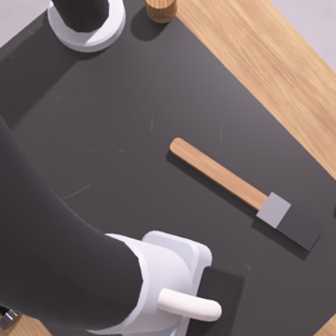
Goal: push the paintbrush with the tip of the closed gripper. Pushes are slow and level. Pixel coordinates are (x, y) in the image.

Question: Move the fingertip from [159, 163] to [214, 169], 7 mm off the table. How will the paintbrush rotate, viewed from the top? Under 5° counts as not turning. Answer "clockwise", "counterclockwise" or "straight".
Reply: clockwise
